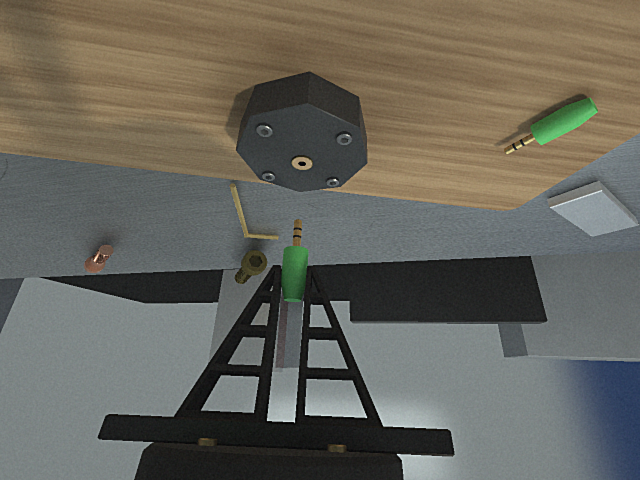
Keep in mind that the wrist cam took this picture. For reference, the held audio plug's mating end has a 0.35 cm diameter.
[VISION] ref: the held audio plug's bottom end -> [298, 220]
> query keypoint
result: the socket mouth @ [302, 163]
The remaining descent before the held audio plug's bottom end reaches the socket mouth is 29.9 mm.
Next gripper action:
It's lined up and straight, so slide it straight in.
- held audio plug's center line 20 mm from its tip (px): [295, 264]
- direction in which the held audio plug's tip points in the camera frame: [0.03, -0.92, 0.39]
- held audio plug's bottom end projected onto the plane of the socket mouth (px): [302, 163]
